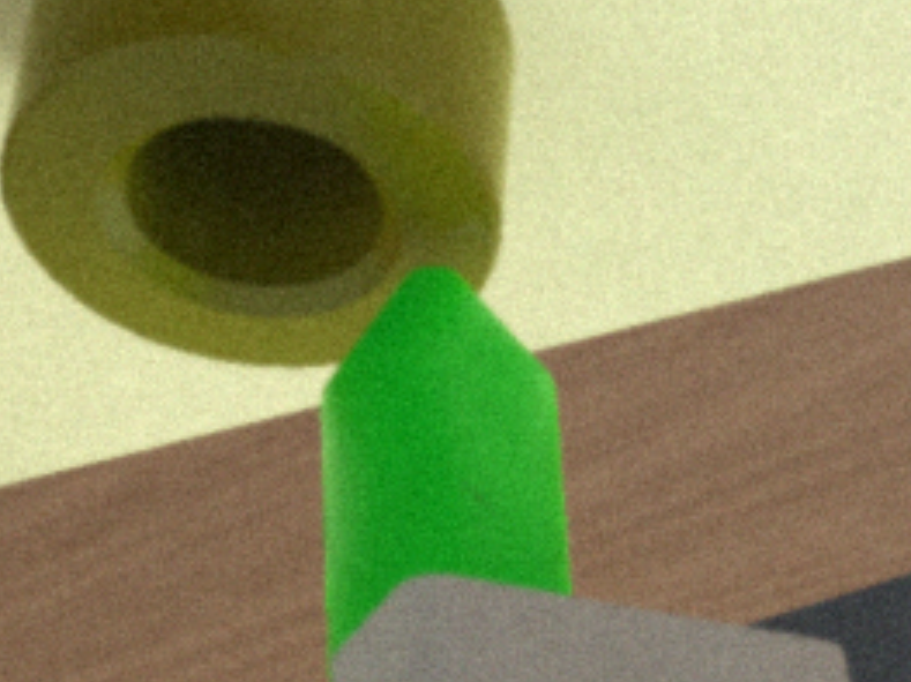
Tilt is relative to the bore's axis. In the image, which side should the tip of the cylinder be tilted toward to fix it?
Right
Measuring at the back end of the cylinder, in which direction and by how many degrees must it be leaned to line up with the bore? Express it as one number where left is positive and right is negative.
+7°
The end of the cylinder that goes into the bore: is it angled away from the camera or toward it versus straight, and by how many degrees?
Toward the camera, 2°
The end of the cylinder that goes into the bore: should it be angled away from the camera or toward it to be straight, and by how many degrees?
Away from the camera, 2°
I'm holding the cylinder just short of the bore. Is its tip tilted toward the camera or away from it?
Toward the camera.
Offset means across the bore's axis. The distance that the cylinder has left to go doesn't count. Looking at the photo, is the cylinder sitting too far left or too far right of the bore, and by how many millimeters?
Too far right, 9.6 mm
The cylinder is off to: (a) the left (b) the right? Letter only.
b
